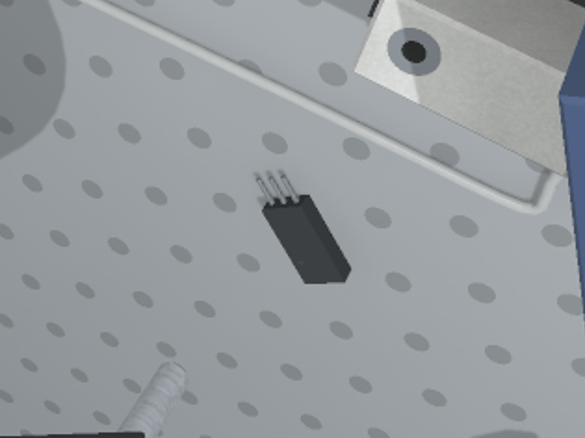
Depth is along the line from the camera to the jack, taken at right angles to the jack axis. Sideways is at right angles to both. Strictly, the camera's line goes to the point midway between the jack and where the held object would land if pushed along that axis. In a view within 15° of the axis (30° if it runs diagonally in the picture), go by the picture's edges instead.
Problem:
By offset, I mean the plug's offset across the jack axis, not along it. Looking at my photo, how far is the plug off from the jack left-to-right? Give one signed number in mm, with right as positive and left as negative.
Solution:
-6.3 mm
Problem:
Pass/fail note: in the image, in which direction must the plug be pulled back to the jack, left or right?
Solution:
Right
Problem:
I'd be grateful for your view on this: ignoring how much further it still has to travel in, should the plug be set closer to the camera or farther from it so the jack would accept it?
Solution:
closer
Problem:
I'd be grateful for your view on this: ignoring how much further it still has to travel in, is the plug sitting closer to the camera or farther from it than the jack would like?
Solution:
farther
